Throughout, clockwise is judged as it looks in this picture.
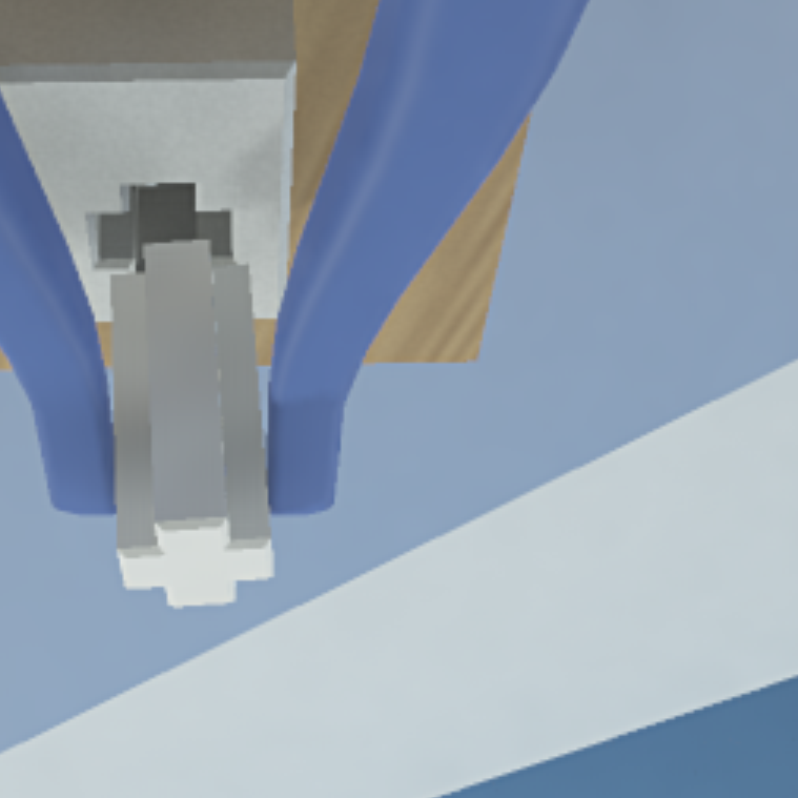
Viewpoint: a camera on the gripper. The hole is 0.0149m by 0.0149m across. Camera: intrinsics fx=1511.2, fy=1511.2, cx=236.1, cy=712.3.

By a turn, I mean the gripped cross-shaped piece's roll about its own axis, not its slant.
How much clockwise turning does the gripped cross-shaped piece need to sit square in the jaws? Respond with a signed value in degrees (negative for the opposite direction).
3
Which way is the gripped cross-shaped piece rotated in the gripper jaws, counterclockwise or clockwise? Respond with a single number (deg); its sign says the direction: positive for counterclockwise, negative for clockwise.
3
